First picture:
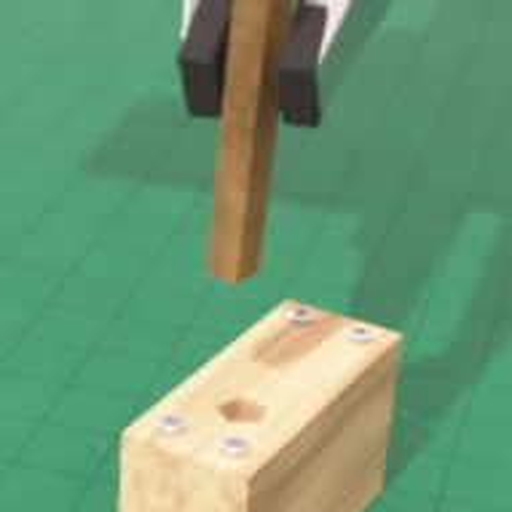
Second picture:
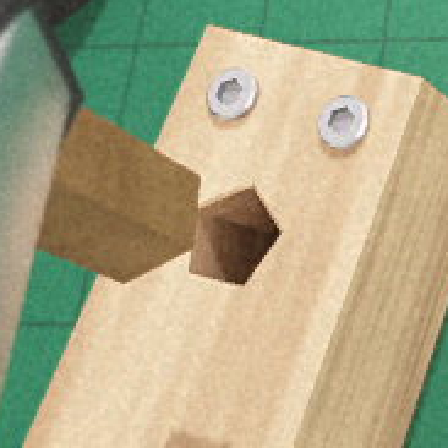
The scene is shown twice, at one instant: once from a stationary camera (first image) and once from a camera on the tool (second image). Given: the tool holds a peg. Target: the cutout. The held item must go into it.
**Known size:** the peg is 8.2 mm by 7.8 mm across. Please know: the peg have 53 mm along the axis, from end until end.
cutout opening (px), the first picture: (243,409)
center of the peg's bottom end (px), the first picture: (230,268)
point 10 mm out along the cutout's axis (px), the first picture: (247,353)
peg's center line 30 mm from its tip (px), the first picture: (251,84)
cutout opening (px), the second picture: (230,237)
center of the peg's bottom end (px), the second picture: (150,220)
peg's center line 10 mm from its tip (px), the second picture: (74,182)
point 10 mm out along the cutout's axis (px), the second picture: (180,222)
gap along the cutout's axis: 2.30 cm
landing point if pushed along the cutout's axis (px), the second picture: (271,255)
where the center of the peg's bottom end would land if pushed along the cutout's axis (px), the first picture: (221,400)
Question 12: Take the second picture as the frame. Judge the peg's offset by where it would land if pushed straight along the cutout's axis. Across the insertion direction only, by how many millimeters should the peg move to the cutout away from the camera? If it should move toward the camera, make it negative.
+4.2 mm
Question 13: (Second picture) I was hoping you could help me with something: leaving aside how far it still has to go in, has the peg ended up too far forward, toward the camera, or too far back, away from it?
forward
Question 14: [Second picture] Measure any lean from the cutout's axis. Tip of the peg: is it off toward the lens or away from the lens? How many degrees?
Toward the lens, 5.2°
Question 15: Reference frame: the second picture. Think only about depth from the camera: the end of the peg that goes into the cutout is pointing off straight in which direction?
Toward the camera
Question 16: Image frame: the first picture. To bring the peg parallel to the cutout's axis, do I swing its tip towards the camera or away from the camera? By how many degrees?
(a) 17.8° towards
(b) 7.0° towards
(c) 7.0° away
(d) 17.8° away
b
